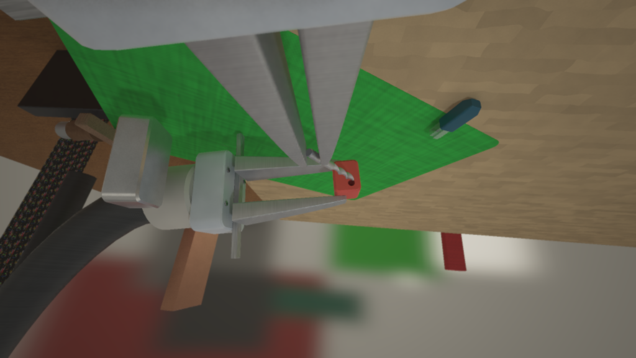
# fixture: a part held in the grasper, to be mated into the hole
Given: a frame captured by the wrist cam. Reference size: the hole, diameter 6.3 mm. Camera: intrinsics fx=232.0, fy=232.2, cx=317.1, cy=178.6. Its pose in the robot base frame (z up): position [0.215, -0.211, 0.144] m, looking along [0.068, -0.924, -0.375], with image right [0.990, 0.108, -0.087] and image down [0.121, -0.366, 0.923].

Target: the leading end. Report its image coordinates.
(351, 178)

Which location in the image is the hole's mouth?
(351, 182)

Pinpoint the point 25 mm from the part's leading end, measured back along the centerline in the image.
(339, 171)

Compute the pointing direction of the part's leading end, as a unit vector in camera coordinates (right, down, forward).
[0.51, 0.23, 0.83]

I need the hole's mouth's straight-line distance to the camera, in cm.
21.8 cm

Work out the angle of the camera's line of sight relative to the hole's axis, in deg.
17.7

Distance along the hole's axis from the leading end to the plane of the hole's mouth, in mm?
Can't tell exactly at this size: roughly 1 to 24 mm. A closer look would settle it.

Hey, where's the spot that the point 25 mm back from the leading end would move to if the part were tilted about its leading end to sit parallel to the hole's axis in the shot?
(353, 168)

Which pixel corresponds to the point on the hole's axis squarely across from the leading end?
(351, 181)

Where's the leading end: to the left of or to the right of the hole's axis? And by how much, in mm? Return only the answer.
0.7 mm left

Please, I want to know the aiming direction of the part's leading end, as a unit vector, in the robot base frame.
[0.59, -0.80, -0.14]

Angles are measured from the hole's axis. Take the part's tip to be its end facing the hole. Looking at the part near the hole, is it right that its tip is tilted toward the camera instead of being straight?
No

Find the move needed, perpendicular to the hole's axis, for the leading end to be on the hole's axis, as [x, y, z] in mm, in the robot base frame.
[0.3, -0.2, 2.7]

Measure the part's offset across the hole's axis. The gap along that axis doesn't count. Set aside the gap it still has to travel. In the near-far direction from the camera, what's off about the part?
It's too far from the camera.

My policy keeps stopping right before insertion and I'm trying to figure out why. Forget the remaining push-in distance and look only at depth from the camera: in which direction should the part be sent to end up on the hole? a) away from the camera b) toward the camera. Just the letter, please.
b
